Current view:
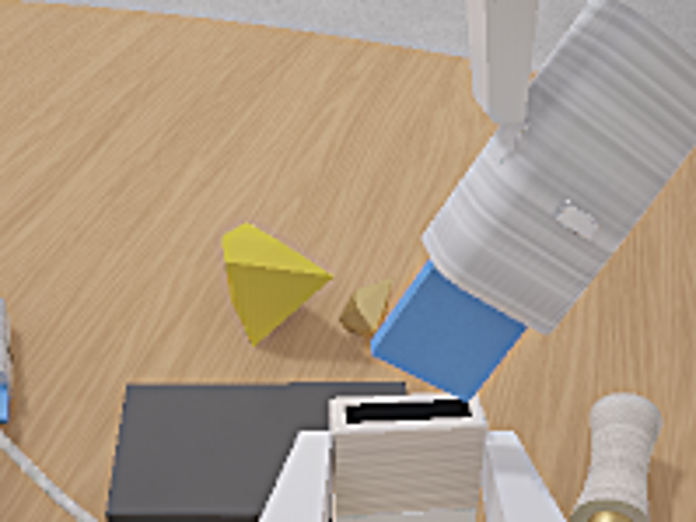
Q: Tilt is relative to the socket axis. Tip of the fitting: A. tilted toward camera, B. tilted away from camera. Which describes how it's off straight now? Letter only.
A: A
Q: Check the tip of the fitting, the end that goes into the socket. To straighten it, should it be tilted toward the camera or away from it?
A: Away from it
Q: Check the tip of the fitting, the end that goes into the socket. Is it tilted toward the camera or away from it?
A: Toward the camera
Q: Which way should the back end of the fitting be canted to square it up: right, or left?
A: It should be canted left.
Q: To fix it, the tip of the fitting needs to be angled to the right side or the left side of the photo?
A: It needs to be angled to the right side.
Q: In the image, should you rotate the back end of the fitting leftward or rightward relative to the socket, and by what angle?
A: Leftward, 31°
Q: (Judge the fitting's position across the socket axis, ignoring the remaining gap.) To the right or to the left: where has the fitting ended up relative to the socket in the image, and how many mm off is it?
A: To the right, 1.5 mm
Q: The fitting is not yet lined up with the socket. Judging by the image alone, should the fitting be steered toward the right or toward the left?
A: Toward the left
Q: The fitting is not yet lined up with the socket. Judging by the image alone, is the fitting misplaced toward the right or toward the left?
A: Toward the right
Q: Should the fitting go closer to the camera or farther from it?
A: Farther
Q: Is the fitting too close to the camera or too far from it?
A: Too close
